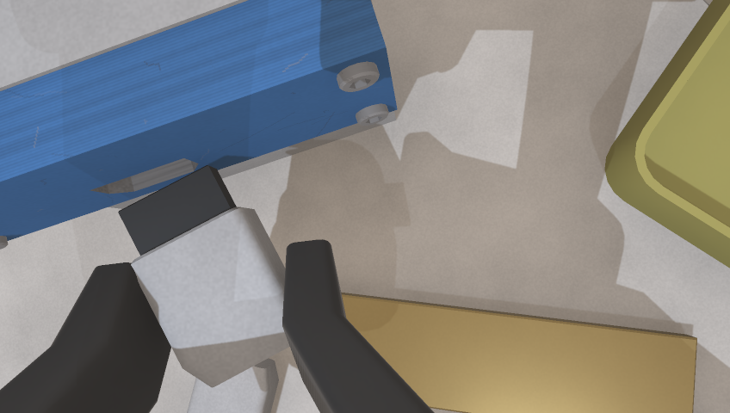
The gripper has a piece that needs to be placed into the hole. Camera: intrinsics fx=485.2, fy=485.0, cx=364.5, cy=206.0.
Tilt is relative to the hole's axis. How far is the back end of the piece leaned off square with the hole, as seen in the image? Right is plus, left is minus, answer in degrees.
12°

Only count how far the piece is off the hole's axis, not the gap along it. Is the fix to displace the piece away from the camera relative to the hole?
Yes

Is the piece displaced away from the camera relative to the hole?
No

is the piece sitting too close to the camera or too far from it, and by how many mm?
too close to the camera, 1.7 mm

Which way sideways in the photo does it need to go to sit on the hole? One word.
left

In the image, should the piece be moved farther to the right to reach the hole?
No

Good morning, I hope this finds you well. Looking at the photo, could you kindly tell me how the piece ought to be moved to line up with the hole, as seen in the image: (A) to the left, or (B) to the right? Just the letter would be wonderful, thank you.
A
